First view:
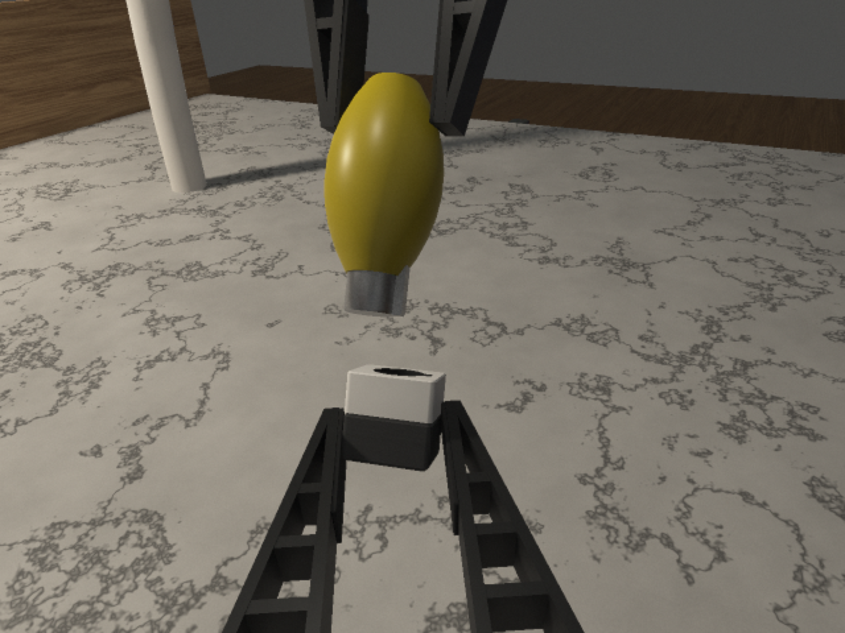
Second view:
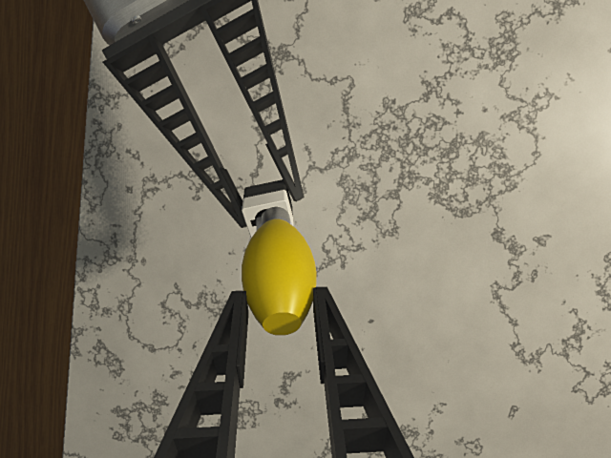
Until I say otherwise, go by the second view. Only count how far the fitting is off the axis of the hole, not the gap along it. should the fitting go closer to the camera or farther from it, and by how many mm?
farther from the camera, 12.2 mm

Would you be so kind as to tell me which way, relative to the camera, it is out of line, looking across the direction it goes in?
Toward the camera

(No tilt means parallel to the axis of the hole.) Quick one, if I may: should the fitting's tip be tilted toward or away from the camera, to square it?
Away

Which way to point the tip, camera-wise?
Away from the camera.

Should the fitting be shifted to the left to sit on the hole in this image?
Yes

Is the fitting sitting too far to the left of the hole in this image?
No

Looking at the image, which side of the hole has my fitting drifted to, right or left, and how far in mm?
Right, 3.7 mm

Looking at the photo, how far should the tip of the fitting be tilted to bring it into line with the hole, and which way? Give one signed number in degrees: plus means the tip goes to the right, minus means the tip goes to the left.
2°
